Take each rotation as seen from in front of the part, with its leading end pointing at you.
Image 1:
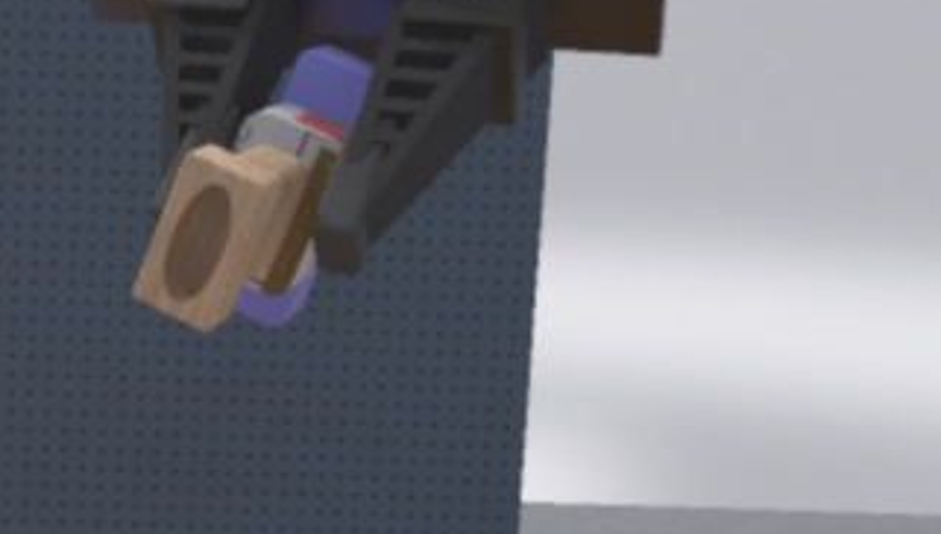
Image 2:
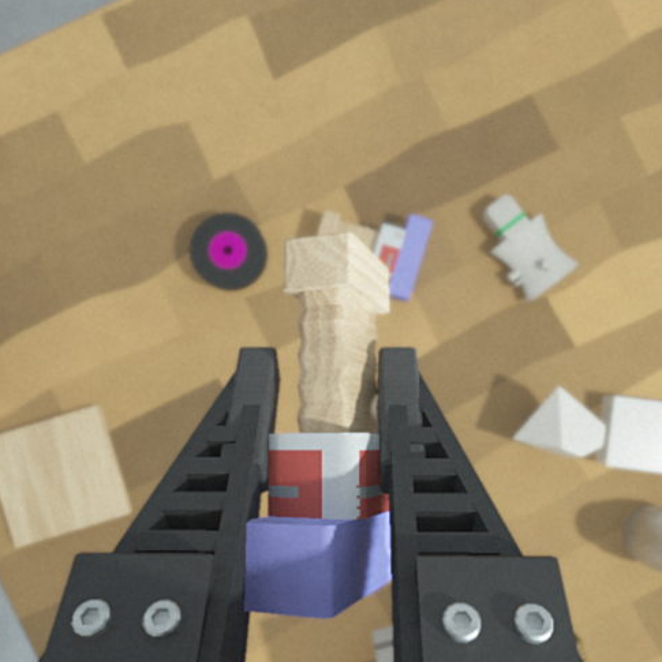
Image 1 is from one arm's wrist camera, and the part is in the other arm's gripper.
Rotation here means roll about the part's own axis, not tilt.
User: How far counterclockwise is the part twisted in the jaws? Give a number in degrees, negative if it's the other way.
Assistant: -19
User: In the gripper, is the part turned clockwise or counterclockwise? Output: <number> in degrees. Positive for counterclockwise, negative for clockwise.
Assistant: -19
